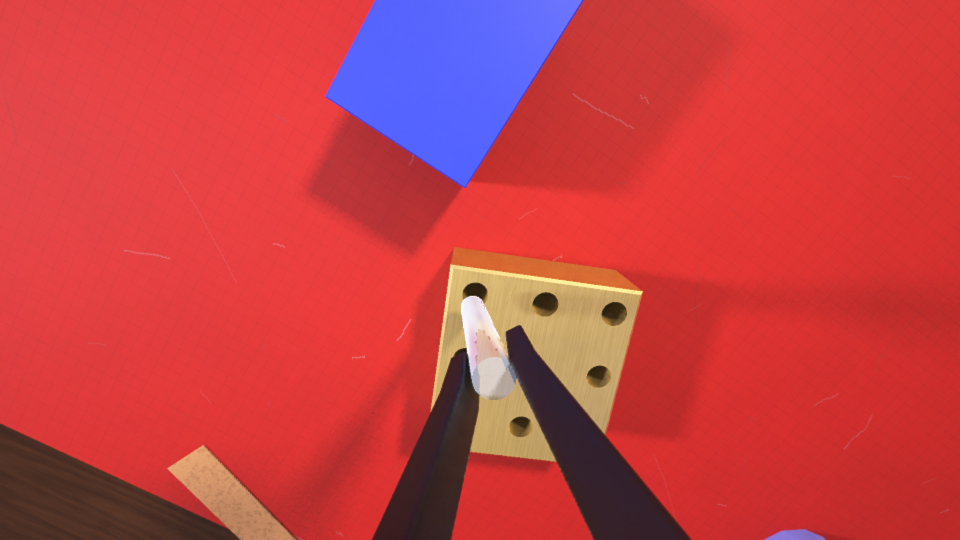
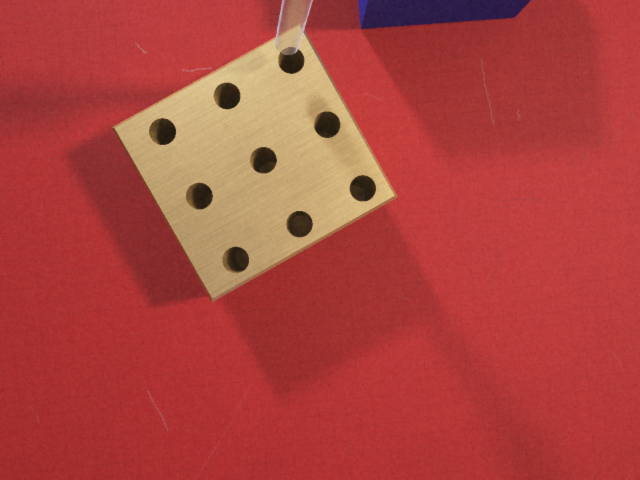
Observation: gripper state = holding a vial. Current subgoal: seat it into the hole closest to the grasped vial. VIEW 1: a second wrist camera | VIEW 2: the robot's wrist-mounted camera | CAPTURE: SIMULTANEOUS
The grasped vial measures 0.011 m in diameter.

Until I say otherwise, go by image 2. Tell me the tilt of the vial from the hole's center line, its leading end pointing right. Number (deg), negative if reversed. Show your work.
Leading end at (287, 44)
30 mm back along its center line: (296, 6)
If it were straight, that would be at (283, 9)
The difference has a component of 12.6 px right
At about 2.59 px/mm, that's 12.6 / 2.59 = 4.9 mm
Its tail end leans asin(4.9 / 30) = 9° that way, so its leading end points left
=> -9
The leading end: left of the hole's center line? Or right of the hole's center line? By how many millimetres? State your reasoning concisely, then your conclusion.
Leading end at (287, 44), hole at (291, 60)
Gap along the axis ≈ 16.3 mm
Pushed straight in, it lands at (288, 58)
Its miss has a component of 2.6 px left
Scale that way ≈ 2.05 px/mm
Offset = 2.6 / 2.05 = 1.3 mm
=> 1.3 mm left
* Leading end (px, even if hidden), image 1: (472, 307)
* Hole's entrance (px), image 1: (475, 294)
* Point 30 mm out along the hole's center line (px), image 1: (475, 316)
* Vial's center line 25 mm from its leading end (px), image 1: (476, 319)
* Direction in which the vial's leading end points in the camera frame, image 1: [-0.08, -0.10, 0.99]
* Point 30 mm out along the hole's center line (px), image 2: (288, 31)
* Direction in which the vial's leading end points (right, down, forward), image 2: [-0.19, 0.04, 0.98]
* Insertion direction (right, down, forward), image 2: [-0.03, -0.01, 1.00]
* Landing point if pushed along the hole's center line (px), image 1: (472, 296)
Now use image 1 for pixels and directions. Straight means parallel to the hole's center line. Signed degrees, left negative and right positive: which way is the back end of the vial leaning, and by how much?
+3°
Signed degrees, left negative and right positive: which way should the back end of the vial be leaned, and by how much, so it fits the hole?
-3°
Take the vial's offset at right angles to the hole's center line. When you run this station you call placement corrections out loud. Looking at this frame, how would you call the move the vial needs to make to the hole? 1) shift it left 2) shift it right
2
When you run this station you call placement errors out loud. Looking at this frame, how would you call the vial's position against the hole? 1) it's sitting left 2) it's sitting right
1
